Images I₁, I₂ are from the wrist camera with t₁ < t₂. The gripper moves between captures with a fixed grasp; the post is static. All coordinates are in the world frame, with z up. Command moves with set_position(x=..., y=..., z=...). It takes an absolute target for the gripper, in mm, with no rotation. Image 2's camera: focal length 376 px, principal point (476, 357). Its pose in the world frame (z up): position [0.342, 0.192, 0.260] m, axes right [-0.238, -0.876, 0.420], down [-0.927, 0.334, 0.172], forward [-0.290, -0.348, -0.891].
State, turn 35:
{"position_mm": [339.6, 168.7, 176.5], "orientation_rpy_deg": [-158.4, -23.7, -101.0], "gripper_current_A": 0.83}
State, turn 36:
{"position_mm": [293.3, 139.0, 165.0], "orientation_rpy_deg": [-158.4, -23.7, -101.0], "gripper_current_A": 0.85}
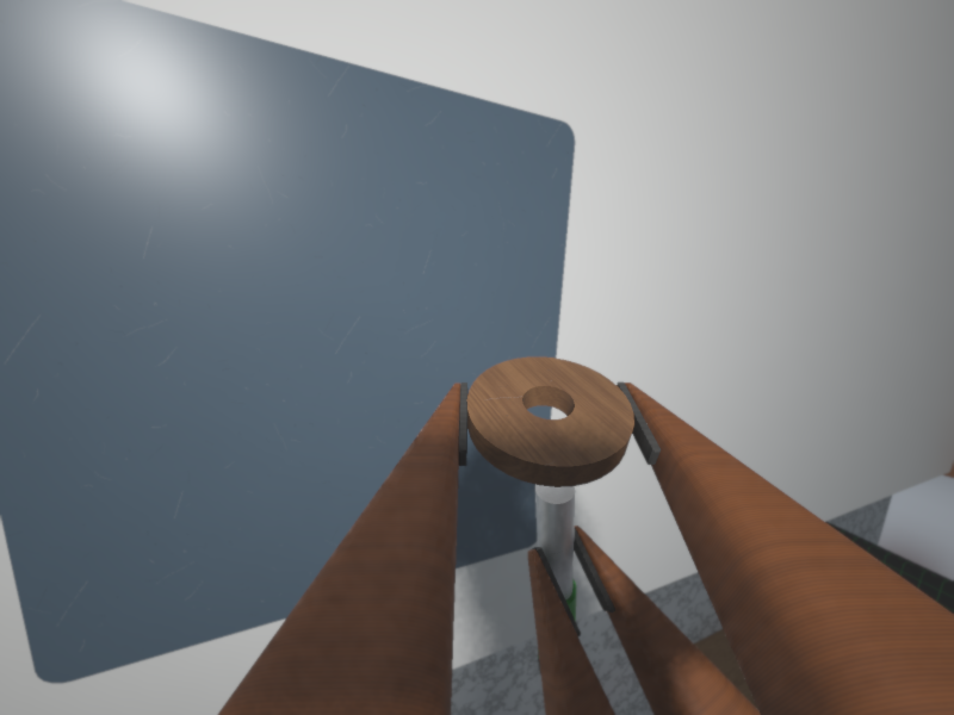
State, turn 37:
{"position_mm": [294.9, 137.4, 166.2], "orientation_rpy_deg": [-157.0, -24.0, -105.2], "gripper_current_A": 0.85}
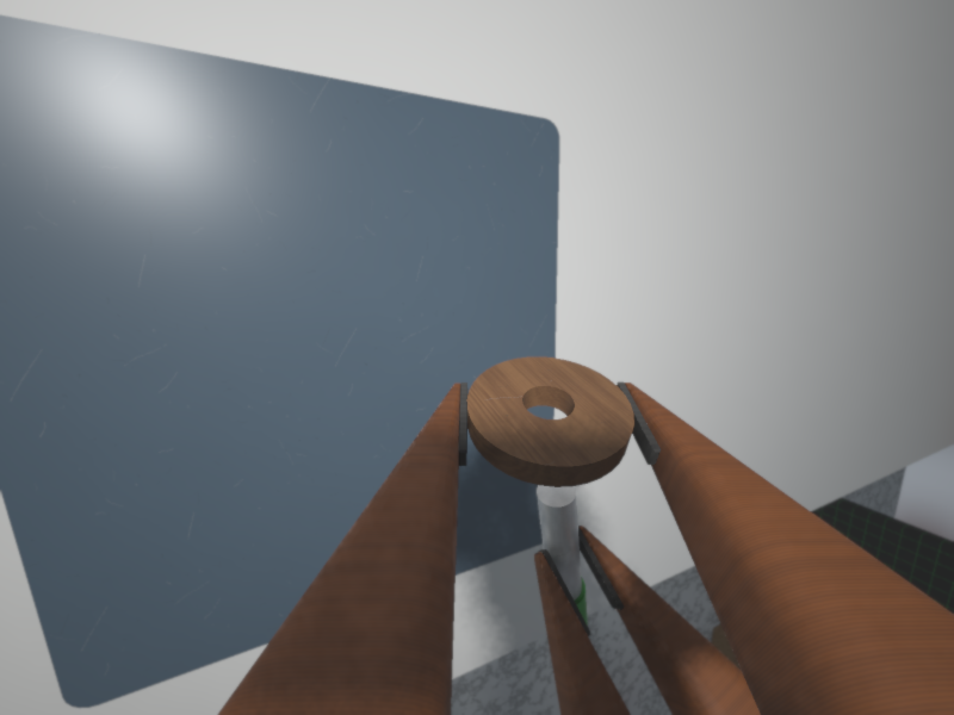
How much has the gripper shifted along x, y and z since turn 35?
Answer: [-44.7, -31.3, -10.3]

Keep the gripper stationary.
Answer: set_position(x=294.9, y=137.4, z=166.2)
